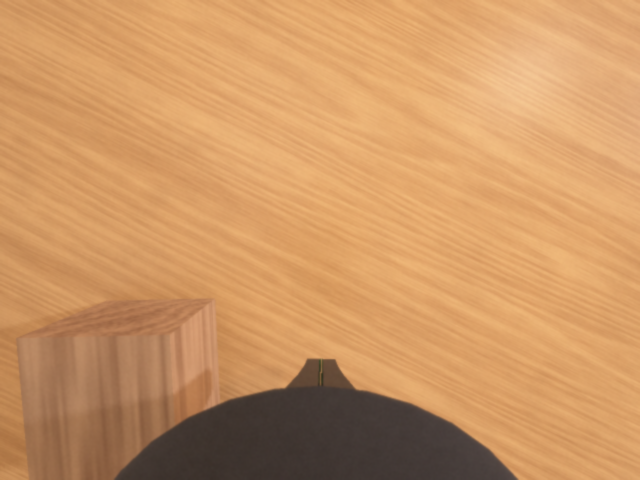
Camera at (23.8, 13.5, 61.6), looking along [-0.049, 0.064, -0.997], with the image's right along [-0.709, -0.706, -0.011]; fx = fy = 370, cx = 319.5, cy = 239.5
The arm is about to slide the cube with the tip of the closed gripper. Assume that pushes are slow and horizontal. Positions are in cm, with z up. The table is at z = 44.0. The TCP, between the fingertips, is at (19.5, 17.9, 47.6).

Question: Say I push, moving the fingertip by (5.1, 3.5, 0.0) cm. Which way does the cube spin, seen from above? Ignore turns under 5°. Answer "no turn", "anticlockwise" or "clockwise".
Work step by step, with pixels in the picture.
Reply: The push goes from (321, 368) to (164, 339).
In the picture, it goes mostly left.
The center of mass is at (136, 376). Projected to the push's height, it's at (124, 388).
The push's line passes above the center of mass.
Pushing left, above the center of mass, turns it counterclockwise.
Answer: anticlockwise

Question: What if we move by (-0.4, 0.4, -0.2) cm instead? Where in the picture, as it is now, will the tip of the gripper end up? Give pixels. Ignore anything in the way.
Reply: (320, 379)

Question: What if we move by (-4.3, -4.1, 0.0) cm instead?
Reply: (473, 372)

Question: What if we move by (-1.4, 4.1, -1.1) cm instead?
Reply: (277, 445)
